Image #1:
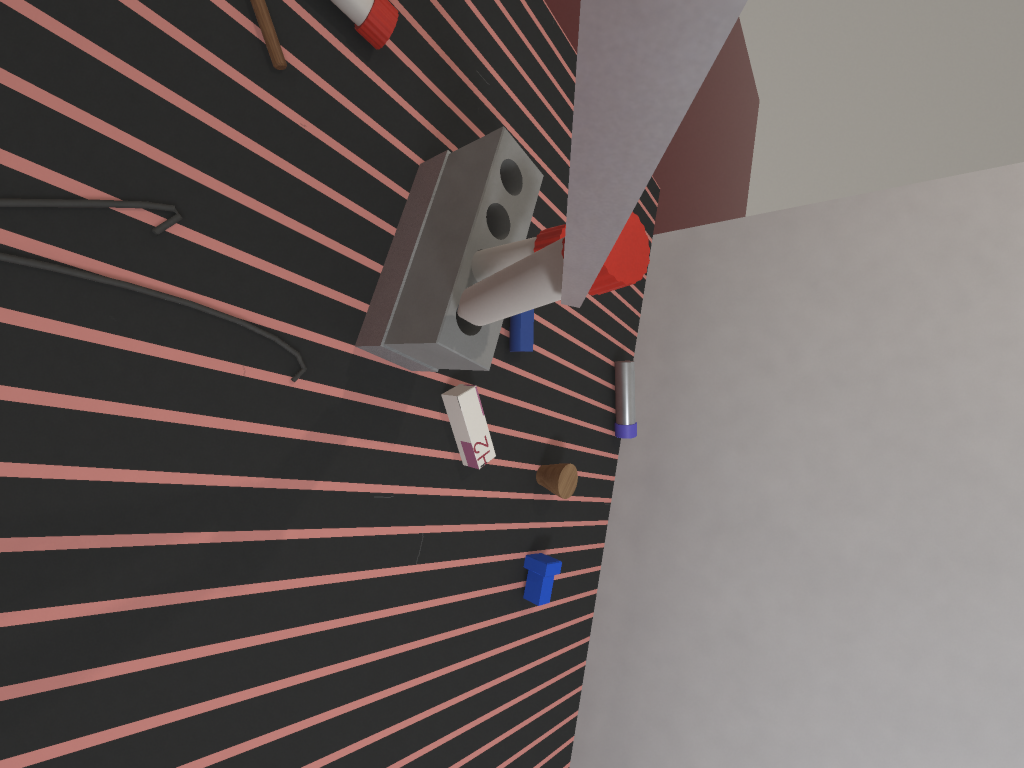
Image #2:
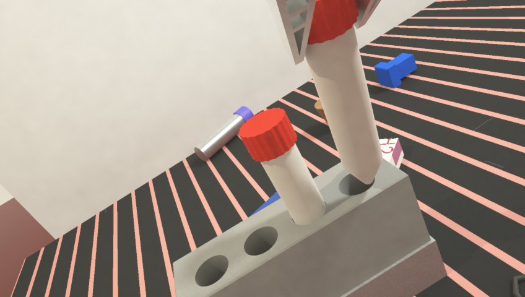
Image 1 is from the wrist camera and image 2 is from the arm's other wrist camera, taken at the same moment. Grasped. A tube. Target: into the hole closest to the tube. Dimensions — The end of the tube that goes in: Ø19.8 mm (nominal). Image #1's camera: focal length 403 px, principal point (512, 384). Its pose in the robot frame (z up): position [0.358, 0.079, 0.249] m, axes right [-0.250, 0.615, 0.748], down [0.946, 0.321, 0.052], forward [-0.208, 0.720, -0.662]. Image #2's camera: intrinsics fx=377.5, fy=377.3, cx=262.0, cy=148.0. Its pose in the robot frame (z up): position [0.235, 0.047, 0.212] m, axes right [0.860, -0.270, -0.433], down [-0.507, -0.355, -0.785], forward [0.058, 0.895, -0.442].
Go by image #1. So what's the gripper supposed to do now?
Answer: Tilt the tube's back end 8° toward the bottom of the picture and 13° away from the viewer, pivoting on its tip. Move the tube 2.7 mm toward the bottom of the picture and 10.9 mm away from the viewer. Then push it straight in.

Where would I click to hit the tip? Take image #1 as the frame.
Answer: (461, 312)

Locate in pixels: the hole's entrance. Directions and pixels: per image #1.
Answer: (470, 317)

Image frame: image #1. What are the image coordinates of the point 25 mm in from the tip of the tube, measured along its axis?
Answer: (485, 302)

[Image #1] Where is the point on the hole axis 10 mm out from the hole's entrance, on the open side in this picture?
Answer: (482, 316)

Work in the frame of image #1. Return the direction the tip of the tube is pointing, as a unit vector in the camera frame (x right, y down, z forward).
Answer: [-0.56, 0.05, 0.83]

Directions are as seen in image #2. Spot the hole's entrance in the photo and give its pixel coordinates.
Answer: (356, 182)

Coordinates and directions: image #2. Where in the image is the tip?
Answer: (368, 180)

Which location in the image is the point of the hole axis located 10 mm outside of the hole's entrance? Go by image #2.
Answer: (350, 168)

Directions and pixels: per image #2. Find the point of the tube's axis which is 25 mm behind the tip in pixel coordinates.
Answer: (359, 149)

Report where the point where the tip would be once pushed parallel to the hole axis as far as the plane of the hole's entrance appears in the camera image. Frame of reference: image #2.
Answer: (371, 188)

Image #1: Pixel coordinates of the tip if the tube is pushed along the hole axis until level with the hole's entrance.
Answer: (454, 313)
